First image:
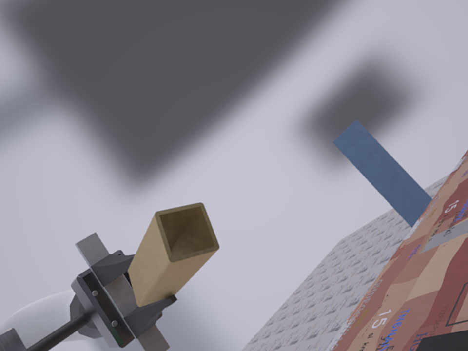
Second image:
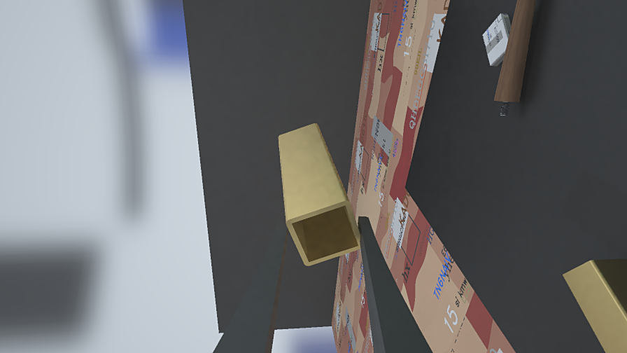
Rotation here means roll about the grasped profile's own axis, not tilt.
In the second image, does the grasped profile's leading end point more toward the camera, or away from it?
away

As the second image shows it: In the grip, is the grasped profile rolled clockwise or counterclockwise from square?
counterclockwise

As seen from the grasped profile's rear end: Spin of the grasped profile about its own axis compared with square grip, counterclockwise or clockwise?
counterclockwise

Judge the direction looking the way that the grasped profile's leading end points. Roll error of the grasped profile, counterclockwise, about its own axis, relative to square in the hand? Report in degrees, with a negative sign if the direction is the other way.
20
